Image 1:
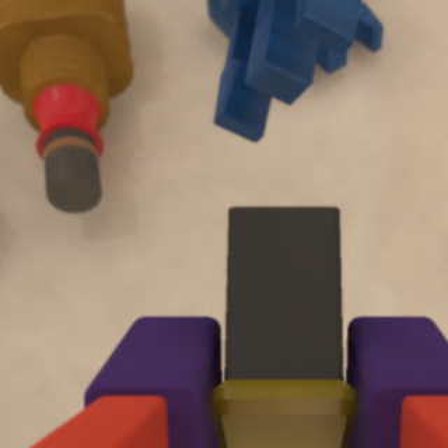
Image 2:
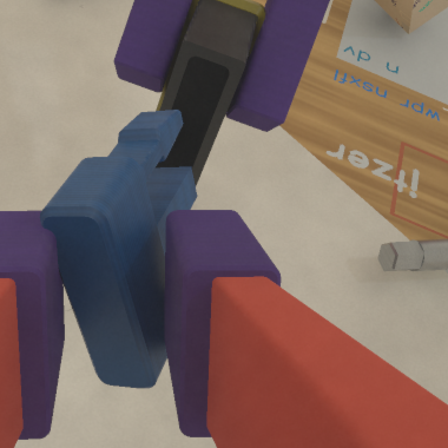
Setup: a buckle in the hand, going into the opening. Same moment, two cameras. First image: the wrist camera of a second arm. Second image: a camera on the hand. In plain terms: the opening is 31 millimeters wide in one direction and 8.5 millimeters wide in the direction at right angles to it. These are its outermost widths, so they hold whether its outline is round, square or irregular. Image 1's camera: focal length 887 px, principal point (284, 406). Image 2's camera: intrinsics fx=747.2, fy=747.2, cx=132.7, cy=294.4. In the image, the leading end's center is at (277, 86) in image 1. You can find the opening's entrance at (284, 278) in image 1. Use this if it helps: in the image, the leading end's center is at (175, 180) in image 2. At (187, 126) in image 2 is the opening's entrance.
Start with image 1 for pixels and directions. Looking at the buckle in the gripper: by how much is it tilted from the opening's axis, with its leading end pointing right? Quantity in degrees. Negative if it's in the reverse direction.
-8
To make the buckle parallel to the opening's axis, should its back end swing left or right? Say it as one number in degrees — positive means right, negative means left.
-8
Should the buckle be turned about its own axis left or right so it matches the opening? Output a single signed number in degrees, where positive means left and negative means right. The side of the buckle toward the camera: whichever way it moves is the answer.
30
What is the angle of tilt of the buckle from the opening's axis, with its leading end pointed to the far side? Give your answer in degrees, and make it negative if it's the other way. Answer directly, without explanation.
0
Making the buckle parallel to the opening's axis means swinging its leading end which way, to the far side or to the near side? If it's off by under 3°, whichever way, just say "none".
none
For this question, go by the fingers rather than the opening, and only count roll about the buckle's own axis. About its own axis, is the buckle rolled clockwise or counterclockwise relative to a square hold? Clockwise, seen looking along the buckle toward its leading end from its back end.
Counterclockwise
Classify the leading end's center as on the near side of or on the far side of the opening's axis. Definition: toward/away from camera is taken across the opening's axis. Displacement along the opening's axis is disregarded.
Near side
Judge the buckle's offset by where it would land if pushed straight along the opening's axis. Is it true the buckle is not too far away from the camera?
Yes
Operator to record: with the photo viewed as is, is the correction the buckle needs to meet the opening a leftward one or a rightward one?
Rightward
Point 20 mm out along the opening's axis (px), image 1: (284, 152)
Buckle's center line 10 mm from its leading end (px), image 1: (287, 29)
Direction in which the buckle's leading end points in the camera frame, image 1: [-0.14, 0.93, -0.33]
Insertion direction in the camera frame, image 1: [0.00, 0.94, -0.33]
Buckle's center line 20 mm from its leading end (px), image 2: (136, 245)
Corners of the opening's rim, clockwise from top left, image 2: (190, 53), (231, 68), (183, 189), (148, 176)
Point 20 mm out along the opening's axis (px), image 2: (168, 181)
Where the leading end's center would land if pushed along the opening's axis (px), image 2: (199, 105)
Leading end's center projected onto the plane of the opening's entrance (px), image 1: (277, 258)
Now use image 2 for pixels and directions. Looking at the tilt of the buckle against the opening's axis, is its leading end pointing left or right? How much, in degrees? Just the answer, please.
Right, 8°
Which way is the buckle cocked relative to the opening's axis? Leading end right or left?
Right
